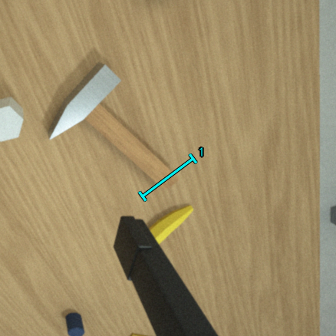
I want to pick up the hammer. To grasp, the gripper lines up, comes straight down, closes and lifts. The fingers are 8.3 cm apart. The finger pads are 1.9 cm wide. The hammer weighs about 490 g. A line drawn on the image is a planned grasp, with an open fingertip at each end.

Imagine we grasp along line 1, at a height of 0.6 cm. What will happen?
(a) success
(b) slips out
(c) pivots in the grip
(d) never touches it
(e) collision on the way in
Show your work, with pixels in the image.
Open fingertips: (142, 196) and (193, 158)
Way in: clear.
The fingers overlap it by 1.4 cm from their tips.
Width at the pads: 2.3 cm
Once gripped, the pads press on it head-on.
Weight: about 490 g
Center of mass: (88, 104), 16.5 cm horizontally from the middle of where it's gripped
That's more twist than the pads can resist.
Answer: c
